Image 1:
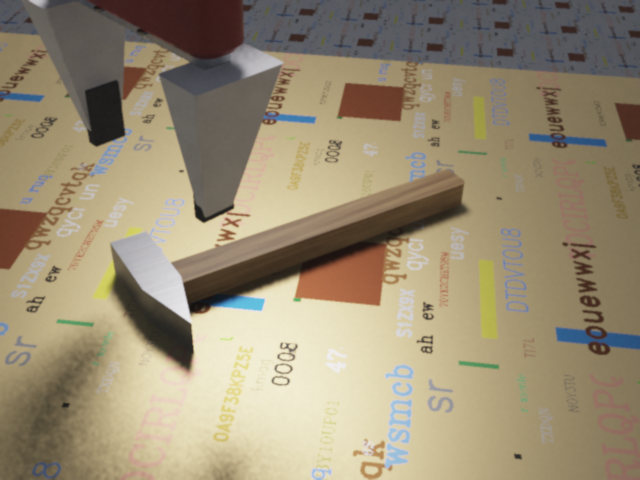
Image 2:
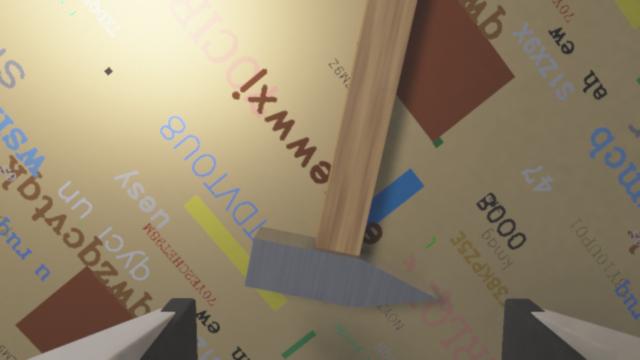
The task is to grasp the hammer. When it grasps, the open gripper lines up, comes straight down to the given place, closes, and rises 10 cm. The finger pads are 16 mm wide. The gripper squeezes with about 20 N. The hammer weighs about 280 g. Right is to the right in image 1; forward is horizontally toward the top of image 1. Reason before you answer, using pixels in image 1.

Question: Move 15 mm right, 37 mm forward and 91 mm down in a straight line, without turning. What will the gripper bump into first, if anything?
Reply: Path of the gripper's tip: (157, 173) to (206, 270)
Height above the table: 81 mm to -9 mm
After 90 mm, a finger hits the table at (268, 296).
Answer: The table
